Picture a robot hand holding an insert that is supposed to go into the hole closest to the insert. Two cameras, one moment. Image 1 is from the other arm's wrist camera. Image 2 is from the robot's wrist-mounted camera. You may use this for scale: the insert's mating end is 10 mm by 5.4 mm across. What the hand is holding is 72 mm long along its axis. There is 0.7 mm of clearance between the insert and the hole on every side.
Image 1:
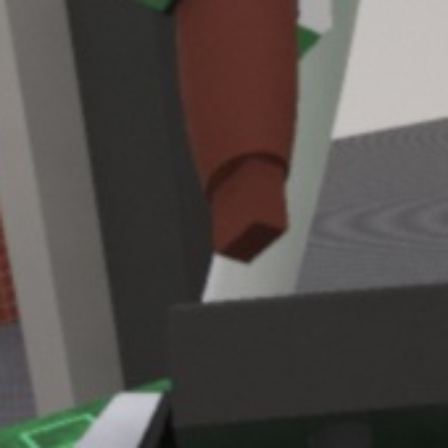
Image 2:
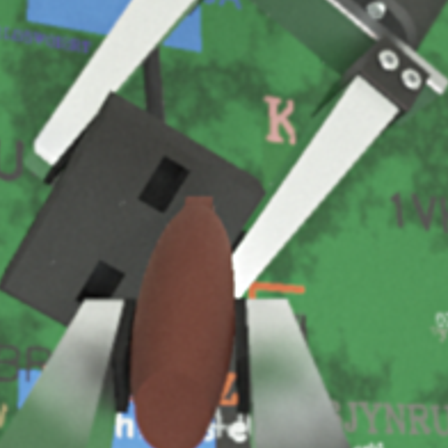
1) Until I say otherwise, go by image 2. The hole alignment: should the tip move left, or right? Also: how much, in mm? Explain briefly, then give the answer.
Tip at (200, 217), hole at (163, 185)
Gap along the axis ≈ 11.3 mm
Pushed straight in, it lands at (196, 204)
Its miss has a component of 33.3 px right
Scale that way ≈ 4.56 px/mm
Offset = 33.3 / 4.56 = 7.3 mm
So: left, 7.3 mm
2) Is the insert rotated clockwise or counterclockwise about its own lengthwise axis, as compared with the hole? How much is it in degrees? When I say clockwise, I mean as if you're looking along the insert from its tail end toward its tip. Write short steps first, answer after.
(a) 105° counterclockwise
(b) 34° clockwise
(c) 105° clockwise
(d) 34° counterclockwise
Across its tip, its midline runs from (188, 218) to (212, 217)
Matched to the hole, that would run from (189, 211) to (210, 224)
So it's rolled about 34° counterclockwise
So: d
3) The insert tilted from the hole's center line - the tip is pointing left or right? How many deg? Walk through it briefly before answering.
Tip at (200, 217)
50 mm back along its center line: (183, 334)
If it were straight, that would be at (222, 299)
The difference has a component of 37.4 px left
At about 6.36 px/mm, that's 37.4 / 6.36 = 5.9 mm
Its tail end leans asin(5.9 / 50) = 7° that way, so its tip points right
So: right, 7°
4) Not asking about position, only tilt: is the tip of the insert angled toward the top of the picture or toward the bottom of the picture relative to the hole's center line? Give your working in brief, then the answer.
Tip at (200, 217)
50 mm back along its center line: (183, 334)
If it were straight, that would be at (222, 299)
The difference has a component of 37.0 px toward the bottom of the picture
At about 5.95 px/mm, that's 37.0 / 5.95 = 6.2 mm
Its tail end leans asin(6.2 / 50) = 7° that way, so its tip points toward the top of the picture
So: up
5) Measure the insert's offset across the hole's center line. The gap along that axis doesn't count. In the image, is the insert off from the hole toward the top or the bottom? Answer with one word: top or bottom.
bottom
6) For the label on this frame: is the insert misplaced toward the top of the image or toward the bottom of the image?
Bottom
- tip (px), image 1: (251, 243)
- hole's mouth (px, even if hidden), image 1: (324, 315)
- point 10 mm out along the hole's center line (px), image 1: (315, 247)
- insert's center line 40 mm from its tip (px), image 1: (236, 29)
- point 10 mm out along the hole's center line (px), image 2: (165, 195)
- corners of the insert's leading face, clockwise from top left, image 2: (187, 196), (212, 196), (213, 238), (188, 239)
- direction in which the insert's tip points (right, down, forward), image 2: [0.12, -0.41, 0.90]
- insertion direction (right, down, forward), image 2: [0.01, -0.30, 0.95]
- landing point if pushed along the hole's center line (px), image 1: (260, 320)
